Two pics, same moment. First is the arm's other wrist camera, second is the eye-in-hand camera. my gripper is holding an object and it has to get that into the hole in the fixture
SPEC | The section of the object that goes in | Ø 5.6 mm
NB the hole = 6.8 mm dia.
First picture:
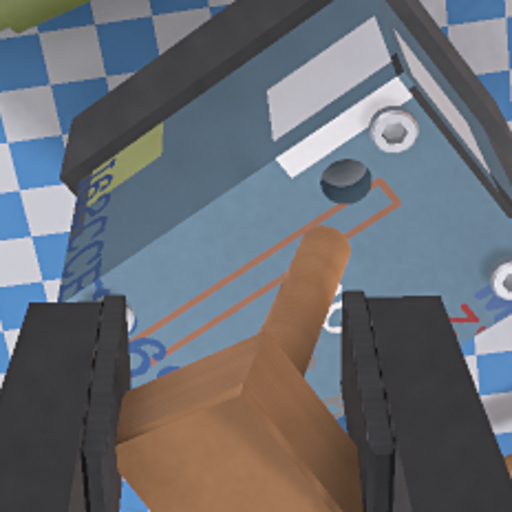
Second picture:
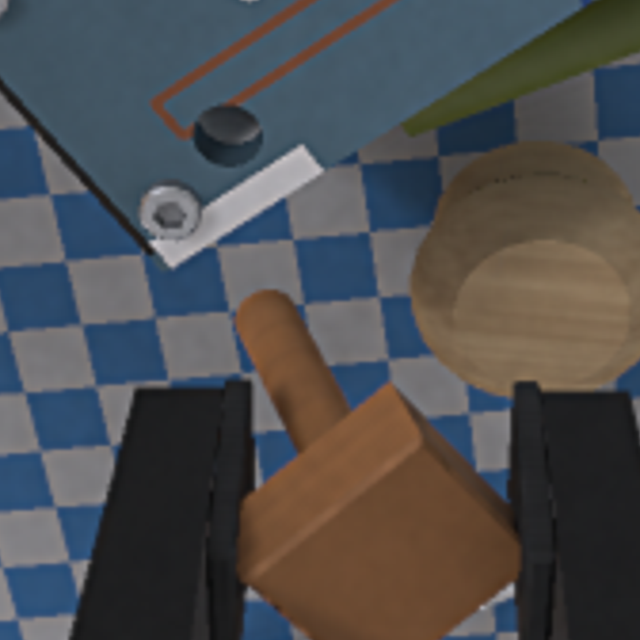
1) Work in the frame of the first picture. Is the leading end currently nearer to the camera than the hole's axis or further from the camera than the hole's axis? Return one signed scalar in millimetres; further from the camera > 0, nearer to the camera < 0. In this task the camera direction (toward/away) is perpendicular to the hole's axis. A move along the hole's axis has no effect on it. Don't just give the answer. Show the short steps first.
The first picture: leading end at [325, 247], hole at [346, 182]
The second picture: leading end at [265, 316], hole at [227, 136]
Let g be the gap along the axis, d the offset away from the first picture's camera, and s the offset to the right in the first picture
s ≈ -4.0 mm
In the first picture it looks 6.5 mm out along the axis: 0.5 g + 0.87 d + 0.02 s = 6.5
In the second picture it looks 14.9 mm out along the axis: 0.48 g - 0.82 d + 0.32 s = 14.9
Solving: g = 23.5 mm, d = -6.0 mm
Answer: -6.0
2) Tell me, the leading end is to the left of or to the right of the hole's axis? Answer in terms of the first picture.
left
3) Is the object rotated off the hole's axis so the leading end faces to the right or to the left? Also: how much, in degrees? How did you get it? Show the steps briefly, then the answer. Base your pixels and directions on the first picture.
Leading end at [325, 247]
30 mm back along its center line: [249, 431]
If it were straight, that would be at [359, 432]
The difference has a component of 107.8 px to the left
At about 11.32 px/mm, that's 107.8 / 11.32 = 9.5 mm
Its rear end leans asin(9.5 / 30) = 18° that way, so its leading end points to the right
Answer: right, 18°
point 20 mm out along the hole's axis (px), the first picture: [366, 267]
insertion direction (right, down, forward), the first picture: [0.01, -0.39, 0.92]
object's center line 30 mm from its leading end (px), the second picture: [366, 512]
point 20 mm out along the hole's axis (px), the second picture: [209, 243]
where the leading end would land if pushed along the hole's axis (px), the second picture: [281, 184]
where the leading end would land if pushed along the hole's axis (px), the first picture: [307, 147]
